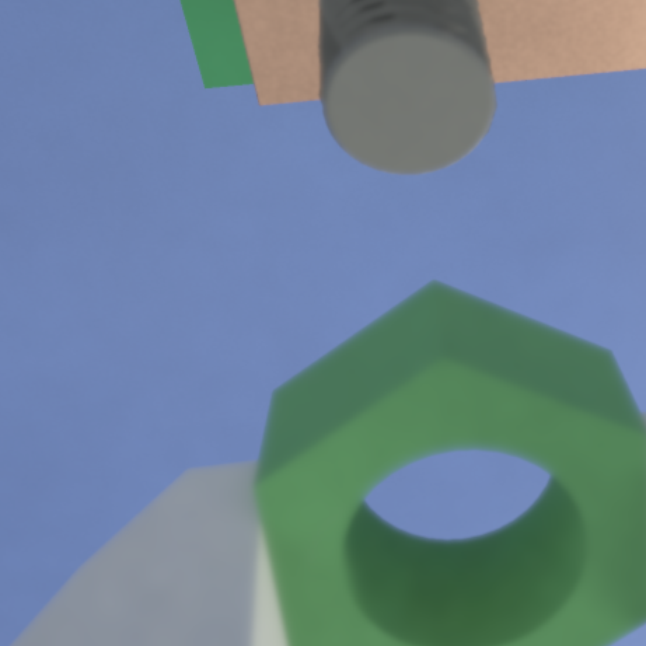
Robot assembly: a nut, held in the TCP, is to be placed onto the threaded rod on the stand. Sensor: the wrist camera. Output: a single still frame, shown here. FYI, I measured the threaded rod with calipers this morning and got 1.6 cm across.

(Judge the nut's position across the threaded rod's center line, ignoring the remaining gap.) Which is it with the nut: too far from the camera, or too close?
Too far from the camera, 12.8 mm.

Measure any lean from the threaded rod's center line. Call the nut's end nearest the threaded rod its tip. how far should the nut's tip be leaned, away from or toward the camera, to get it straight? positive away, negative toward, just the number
-21°

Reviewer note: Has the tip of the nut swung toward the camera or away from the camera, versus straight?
The tip has swung 21° away from the camera.
